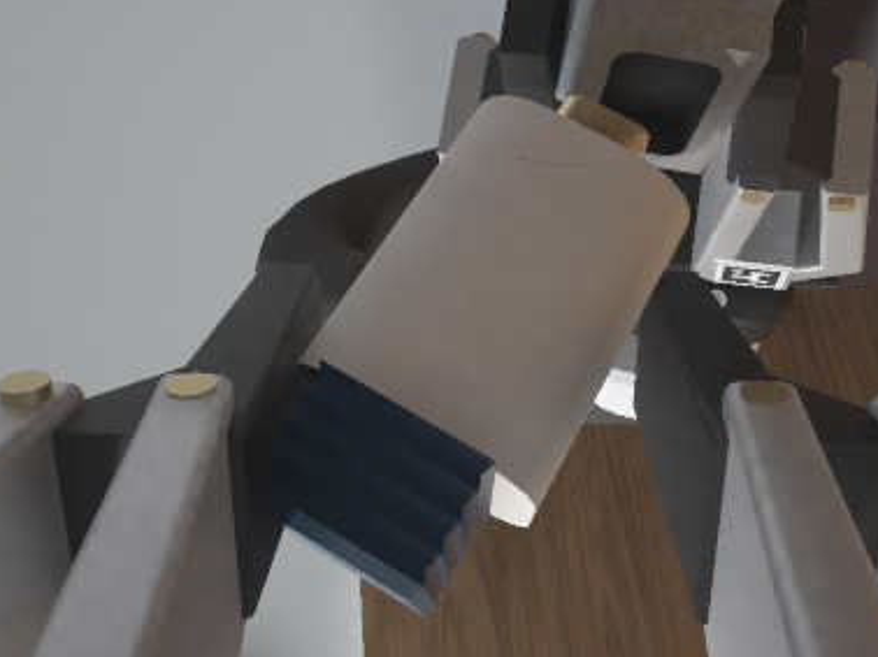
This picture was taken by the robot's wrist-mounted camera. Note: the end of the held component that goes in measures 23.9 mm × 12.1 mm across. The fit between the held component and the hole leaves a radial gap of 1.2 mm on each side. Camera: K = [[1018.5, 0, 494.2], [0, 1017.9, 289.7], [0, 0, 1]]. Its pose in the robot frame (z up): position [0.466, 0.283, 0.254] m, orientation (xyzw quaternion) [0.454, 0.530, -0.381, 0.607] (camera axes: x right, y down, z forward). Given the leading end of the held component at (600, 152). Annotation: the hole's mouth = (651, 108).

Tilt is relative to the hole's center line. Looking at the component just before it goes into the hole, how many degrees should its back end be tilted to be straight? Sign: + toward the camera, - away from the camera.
-3°

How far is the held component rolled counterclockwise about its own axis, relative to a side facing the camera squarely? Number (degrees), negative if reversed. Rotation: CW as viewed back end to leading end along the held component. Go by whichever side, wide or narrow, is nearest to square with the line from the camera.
8

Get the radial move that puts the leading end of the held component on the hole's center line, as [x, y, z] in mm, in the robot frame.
[1.4, 1.1, -5.9]

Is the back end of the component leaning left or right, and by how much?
Left, 21°

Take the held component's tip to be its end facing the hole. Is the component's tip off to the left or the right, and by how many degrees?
The right, 21°

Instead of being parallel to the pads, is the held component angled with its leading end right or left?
right

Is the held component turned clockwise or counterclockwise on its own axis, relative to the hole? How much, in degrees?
2 degrees counterclockwise

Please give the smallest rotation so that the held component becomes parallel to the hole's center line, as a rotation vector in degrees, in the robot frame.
[-12, 17, -3]

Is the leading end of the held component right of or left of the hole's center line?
left

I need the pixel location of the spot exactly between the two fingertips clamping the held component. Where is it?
(480, 338)

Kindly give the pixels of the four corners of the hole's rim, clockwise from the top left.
(616, 48), (729, 67), (680, 158), (586, 142)

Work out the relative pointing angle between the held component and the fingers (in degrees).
55

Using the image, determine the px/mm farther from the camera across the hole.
3.7

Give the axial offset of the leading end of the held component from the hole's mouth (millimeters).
7.5

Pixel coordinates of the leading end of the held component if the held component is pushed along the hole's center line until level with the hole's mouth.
(606, 104)

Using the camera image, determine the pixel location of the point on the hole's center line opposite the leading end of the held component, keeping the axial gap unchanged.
(645, 156)
